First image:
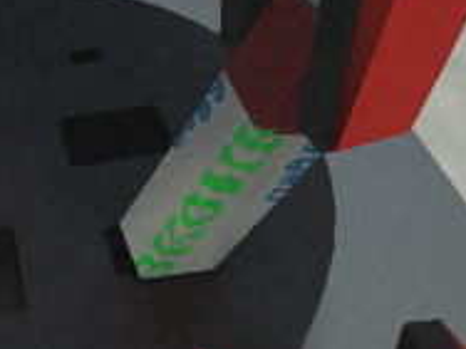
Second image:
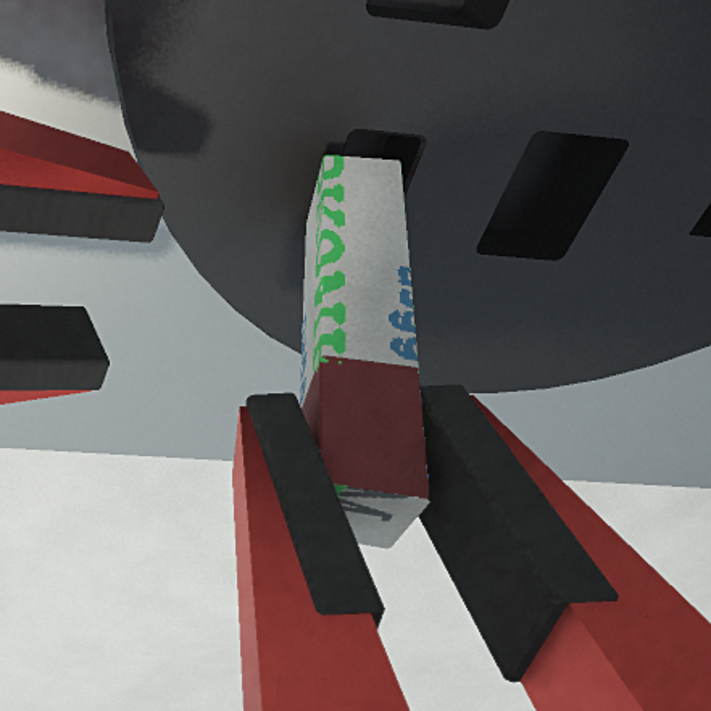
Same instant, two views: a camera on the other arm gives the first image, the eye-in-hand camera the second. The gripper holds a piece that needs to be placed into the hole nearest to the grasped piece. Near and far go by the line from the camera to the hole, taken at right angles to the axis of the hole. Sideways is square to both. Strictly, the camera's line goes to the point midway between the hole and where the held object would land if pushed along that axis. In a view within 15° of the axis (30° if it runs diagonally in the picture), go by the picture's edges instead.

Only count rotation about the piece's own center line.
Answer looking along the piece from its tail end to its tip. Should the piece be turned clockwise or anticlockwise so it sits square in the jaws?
clockwise

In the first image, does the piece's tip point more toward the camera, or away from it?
away
